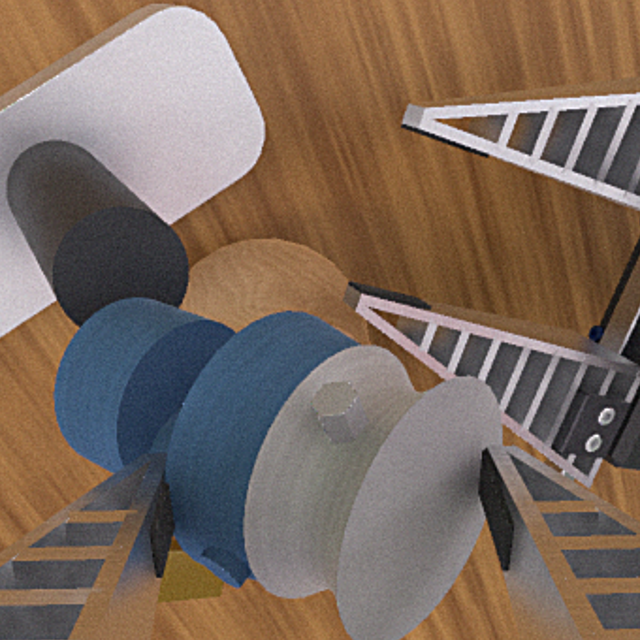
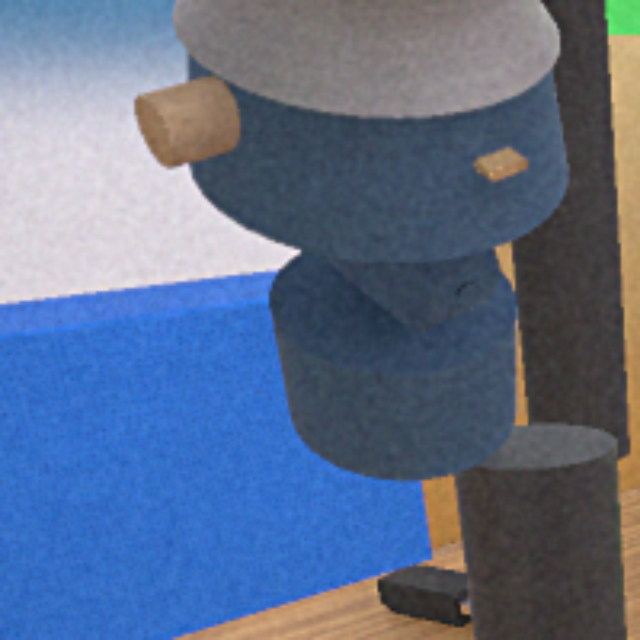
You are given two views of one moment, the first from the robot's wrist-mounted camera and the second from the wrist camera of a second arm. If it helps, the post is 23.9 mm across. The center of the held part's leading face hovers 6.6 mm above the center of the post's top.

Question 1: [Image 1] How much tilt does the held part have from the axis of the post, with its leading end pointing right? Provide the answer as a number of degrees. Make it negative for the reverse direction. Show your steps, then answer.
Leading end at x=127, y=382
50 mm back along its center line: x=347, y=479
If it were straight, that would be at x=216, y=533
The difference has a component of 148.6 px right
At about 6.93 px/mm, that's 148.6 / 6.93 = 21.4 mm
Its tail end leans asin(21.4 / 50) = 25° that way, so its leading end points left
Final answer: -25

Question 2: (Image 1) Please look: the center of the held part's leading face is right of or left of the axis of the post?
left

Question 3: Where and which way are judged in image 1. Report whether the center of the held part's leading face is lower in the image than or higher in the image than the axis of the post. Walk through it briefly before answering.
Leading end at x=127, y=382, post at x=123, y=276
Gap along the axis ≈ 6.6 mm
Pushed straight on, it lands at x=119, y=368
Its miss has a component of 90.7 px down in the image
Scale that way ≈ 5.29 px/mm
Offset = 90.7 / 5.29 = 17.1 mm
Final answer: lower
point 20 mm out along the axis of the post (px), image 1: x=152, y=313
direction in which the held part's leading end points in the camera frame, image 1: [-0.76, -0.33, 0.56]
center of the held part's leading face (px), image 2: x=404, y=407
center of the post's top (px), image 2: x=534, y=445
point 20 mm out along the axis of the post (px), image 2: x=520, y=296
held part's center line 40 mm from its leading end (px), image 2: x=379, y=106
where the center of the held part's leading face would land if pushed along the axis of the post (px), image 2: x=411, y=455
